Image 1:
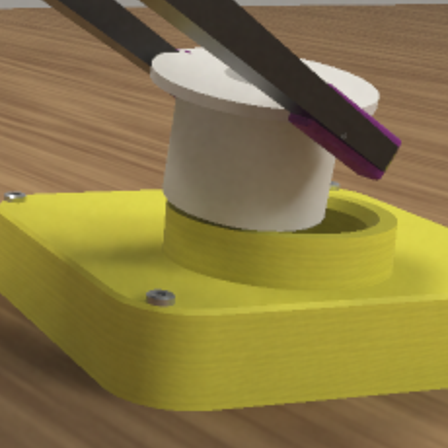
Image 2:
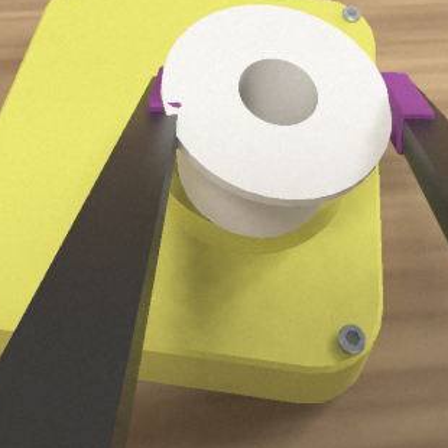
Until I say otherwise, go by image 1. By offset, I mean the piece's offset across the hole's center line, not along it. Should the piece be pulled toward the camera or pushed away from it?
pushed

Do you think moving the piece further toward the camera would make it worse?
Yes

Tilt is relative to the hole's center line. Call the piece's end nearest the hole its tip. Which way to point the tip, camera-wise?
Toward the camera.

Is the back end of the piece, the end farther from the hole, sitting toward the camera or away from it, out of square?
Toward the camera

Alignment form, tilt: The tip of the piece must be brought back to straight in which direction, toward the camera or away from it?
The tip must be brought back 6° toward the camera.

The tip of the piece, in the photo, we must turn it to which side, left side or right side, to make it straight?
right

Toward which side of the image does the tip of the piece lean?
Left

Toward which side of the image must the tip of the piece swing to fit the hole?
Right

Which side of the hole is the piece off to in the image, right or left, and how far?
Left, 6.4 mm

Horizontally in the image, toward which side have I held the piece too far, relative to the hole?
The left.
